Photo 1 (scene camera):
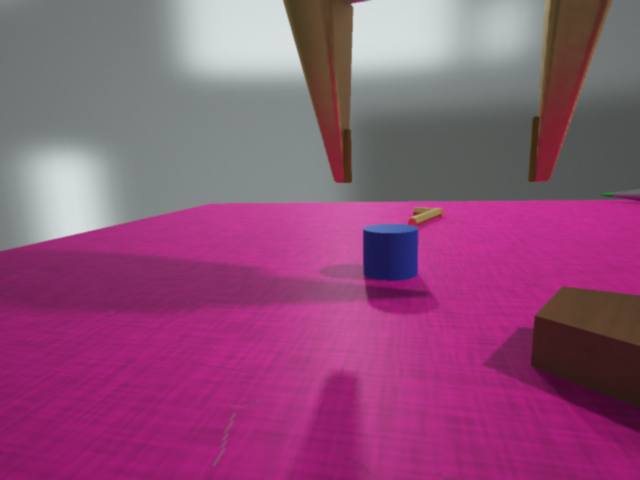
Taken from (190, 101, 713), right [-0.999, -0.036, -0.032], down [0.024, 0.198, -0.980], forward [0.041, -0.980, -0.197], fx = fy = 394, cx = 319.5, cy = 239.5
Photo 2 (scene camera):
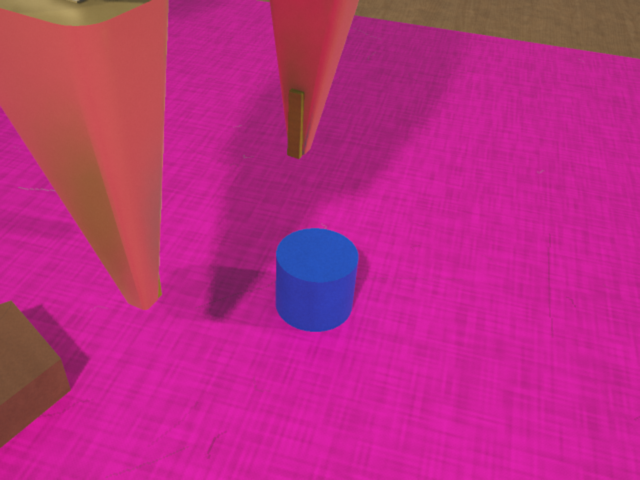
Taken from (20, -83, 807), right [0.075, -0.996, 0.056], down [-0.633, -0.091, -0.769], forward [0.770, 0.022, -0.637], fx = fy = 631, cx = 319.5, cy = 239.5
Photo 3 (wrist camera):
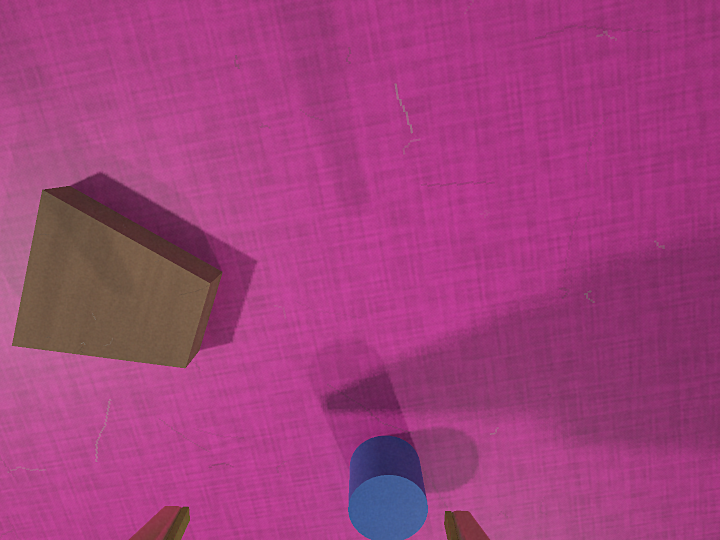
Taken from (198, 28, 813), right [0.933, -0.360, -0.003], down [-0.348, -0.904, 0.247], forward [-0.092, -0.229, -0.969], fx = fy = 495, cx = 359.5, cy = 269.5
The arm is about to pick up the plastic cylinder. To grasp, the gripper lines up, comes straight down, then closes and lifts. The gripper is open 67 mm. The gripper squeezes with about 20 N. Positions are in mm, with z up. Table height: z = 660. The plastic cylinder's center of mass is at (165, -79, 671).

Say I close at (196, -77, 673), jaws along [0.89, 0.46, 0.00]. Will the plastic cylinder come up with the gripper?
No
